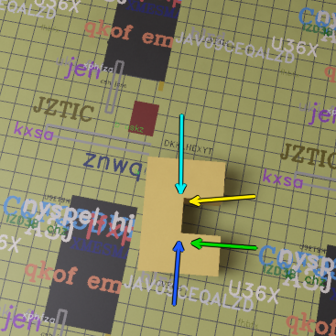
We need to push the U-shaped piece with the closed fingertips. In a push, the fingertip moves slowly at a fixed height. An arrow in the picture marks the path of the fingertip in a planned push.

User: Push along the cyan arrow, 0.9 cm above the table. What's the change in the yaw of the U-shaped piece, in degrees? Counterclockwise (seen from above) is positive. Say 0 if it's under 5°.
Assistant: 0

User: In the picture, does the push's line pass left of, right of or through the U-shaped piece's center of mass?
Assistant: Through it

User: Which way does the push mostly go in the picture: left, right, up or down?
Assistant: down

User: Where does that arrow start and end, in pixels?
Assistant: From (181, 115) to (180, 192)
